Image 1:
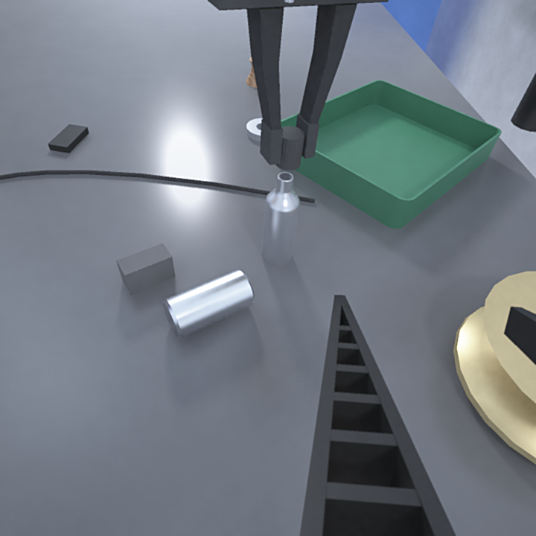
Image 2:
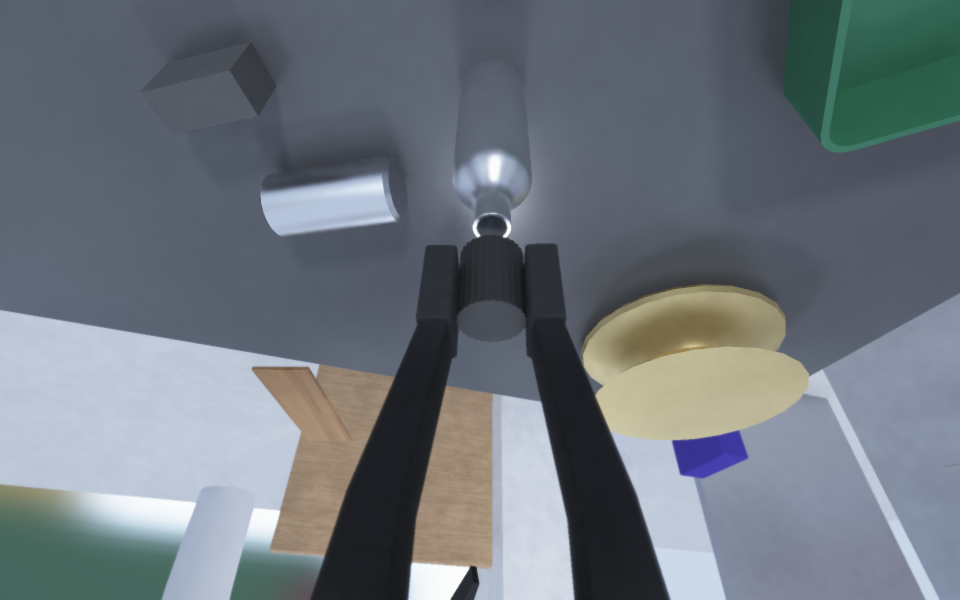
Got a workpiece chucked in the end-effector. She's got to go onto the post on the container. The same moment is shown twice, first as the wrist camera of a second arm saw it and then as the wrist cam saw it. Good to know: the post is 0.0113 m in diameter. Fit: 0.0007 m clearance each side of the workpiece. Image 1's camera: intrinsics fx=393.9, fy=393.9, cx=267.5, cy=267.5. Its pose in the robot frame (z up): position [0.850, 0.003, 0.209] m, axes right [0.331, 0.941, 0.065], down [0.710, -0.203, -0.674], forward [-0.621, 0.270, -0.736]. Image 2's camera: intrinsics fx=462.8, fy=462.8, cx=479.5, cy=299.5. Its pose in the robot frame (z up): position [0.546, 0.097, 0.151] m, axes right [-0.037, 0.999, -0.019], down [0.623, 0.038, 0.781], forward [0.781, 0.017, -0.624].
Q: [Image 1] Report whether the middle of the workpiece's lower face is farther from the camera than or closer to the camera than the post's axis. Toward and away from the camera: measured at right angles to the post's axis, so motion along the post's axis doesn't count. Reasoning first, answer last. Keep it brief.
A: Image 1: leading end at [287, 163], post at [285, 176]
Image 2: leading end at [491, 257], post at [491, 228]
Let g be the gap along the axis, d the offset away from image 1's camera, and s the offset to the right in image 1
s ≈ 0.3 mm
In image 1 it looks 8.8 mm out along the axis: 0.83 g + 0.56 d = 8.8
In image 2 it looks 8.0 mm out along the axis: 0.68 g - 0.65 d + 0.35 s = 8.0
Solving: g = 11.0 mm, d = -0.6 mm
So: Closer
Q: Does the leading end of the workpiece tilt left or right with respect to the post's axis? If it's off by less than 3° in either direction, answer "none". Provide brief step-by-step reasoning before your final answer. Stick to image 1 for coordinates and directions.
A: Leading end at [287, 163]
20 mm back along its center line: [290, 135]
If it were straight, that would be at [290, 135]
The difference has a component of 0.1 px left
At about 1.57 px/mm, that's 0.1 / 1.57 = 0.1 mm
Its tail end leans asin(0.1 / 20) = 0° that way
So: none
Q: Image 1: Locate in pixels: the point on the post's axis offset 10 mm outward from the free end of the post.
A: [287, 164]
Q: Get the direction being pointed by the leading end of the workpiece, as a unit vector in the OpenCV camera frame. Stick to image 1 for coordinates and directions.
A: [-0.06, 0.68, 0.73]
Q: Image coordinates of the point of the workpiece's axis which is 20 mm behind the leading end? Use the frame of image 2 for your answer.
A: [491, 315]
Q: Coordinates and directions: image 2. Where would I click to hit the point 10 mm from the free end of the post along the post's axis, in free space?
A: [491, 253]
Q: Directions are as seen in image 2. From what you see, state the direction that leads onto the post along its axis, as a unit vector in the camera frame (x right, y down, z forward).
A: [0.02, -0.78, 0.62]
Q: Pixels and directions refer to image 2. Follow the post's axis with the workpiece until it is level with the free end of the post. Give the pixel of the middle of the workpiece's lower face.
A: [491, 230]
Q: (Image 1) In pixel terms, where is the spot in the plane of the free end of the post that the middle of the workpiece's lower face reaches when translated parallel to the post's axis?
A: [286, 177]
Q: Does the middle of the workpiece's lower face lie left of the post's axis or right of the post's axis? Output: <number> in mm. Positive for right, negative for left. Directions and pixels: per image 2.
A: 0.0
